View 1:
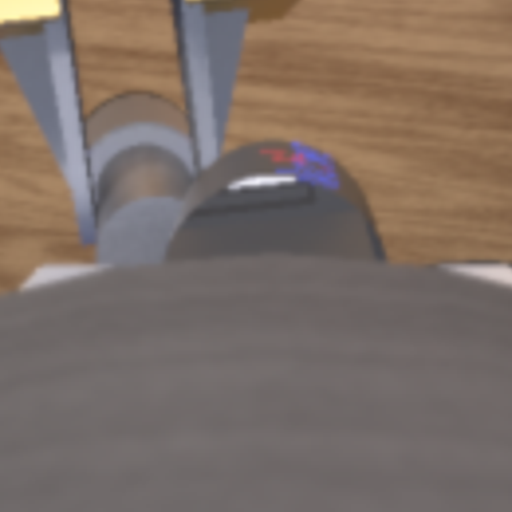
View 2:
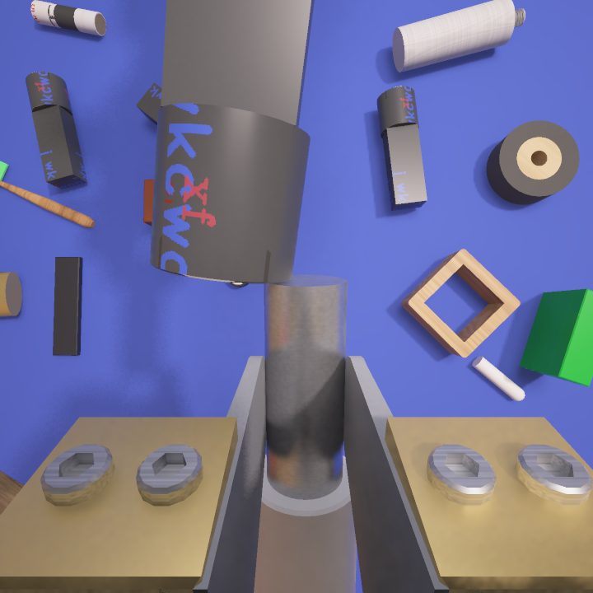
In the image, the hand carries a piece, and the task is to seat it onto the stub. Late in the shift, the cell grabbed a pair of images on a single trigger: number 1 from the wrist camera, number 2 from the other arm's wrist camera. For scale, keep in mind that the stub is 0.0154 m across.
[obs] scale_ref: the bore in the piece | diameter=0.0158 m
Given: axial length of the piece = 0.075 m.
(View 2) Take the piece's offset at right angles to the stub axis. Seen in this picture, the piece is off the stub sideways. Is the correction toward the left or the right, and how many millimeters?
Toward the right, 14.9 mm
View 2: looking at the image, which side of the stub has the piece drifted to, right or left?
left
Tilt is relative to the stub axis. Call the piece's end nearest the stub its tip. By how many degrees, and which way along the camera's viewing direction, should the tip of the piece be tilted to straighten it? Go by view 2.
1.7° toward the camera
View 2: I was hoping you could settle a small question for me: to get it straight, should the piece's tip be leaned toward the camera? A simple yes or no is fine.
Yes
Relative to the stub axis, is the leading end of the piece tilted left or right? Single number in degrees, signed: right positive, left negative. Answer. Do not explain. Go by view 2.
-7.5
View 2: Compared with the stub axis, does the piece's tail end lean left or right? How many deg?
right, 7.5°
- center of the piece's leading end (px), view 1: (275, 238)
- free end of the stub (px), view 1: (157, 255)
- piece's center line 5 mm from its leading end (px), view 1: (275, 247)
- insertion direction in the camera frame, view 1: [-0.13, -0.20, 0.97]
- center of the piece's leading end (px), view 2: (223, 269)
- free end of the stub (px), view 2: (305, 279)
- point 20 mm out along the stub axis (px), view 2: (305, 166)
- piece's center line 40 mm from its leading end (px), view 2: (247, 23)
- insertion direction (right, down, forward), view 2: [0.00, 0.98, 0.18]
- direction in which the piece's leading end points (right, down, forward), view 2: [-0.13, 0.97, 0.20]
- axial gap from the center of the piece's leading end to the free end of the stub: 2.0 mm
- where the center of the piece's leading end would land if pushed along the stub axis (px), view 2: (224, 280)
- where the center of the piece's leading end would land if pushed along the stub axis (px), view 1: (273, 234)
